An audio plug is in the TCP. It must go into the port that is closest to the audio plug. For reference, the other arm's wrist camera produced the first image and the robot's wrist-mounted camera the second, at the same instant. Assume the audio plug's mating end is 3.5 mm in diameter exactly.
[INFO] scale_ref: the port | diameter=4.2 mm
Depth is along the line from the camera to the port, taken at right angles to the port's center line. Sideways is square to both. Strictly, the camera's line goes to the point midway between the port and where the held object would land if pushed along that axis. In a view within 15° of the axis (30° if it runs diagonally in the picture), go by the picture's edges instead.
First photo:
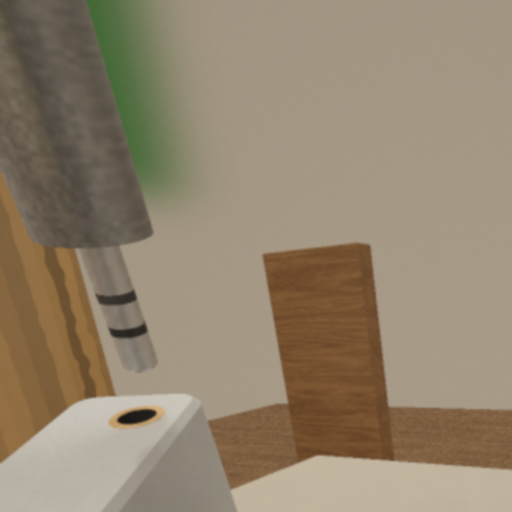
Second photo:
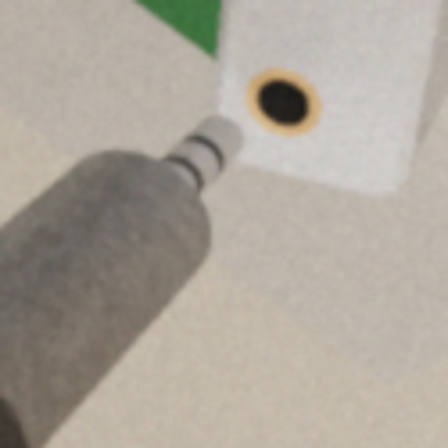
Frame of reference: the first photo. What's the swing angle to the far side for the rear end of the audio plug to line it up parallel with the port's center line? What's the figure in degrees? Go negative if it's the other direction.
5.2
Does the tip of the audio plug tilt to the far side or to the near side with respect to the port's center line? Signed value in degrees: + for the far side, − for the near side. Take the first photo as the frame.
5.2
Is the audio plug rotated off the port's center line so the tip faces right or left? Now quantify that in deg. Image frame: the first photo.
Left, 1.2°
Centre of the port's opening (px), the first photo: [137, 416]
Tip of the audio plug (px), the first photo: [142, 367]
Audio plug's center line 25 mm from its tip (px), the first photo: [44, 93]
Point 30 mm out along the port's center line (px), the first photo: [7, 104]
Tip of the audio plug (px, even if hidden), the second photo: [224, 134]
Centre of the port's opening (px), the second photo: [283, 102]
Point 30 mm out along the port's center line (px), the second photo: [121, 335]
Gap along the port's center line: 6 mm
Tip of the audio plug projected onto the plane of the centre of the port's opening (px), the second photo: [251, 98]
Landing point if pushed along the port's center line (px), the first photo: [160, 414]
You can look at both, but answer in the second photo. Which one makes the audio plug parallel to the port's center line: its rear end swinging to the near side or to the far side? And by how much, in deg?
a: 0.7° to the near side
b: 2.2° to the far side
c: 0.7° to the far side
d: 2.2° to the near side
b
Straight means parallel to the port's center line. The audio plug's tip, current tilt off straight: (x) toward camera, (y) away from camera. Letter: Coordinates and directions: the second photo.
y
